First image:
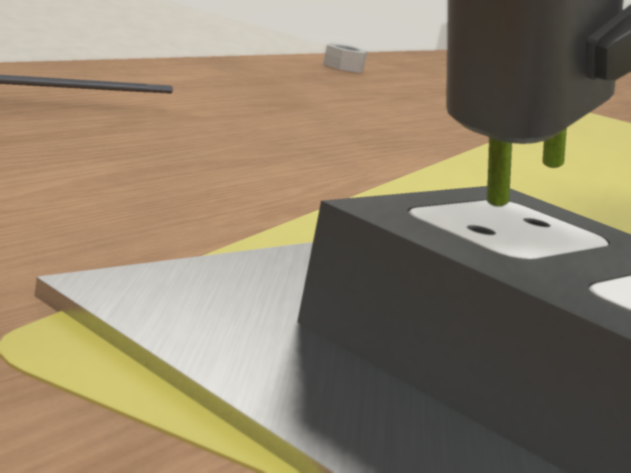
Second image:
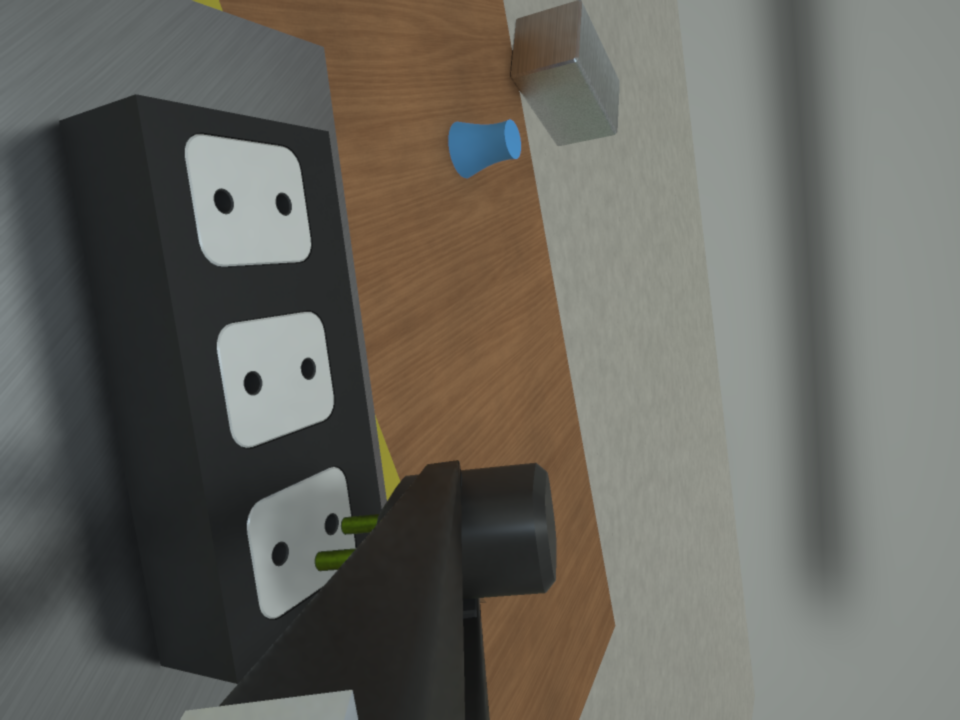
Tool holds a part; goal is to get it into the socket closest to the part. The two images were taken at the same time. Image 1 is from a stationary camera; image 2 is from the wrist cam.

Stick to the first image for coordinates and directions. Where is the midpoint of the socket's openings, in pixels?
[509, 226]
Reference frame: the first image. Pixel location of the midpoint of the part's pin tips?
[526, 182]
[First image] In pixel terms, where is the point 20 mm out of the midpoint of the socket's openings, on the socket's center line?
[534, 127]
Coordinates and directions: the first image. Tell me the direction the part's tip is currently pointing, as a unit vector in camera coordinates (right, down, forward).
[0.05, 0.84, 0.53]
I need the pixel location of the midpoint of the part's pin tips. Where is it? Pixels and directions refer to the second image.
[330, 542]
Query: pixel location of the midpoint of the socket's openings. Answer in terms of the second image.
[307, 538]
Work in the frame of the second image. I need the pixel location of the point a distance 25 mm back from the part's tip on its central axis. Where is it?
[431, 533]
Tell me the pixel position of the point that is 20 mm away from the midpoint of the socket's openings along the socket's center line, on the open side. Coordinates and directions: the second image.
[372, 544]
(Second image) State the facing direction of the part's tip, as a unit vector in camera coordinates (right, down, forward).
[-0.98, 0.12, 0.14]
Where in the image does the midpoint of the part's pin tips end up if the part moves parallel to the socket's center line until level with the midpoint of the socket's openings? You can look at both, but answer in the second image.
[302, 540]
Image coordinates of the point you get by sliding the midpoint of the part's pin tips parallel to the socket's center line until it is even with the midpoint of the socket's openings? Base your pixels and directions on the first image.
[515, 225]
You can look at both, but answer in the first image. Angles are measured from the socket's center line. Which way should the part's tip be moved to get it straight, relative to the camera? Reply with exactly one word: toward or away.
toward
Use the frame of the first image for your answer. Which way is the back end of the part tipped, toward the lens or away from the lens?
Toward the lens
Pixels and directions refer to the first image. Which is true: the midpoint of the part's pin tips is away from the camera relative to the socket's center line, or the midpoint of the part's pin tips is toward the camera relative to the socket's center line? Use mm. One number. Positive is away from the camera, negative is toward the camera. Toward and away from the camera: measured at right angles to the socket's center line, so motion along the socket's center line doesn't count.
1
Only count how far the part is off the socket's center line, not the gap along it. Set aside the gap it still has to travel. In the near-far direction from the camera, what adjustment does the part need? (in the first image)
Move it nearer the camera.
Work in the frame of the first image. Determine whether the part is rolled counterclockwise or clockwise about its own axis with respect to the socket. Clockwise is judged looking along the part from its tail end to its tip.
Counterclockwise
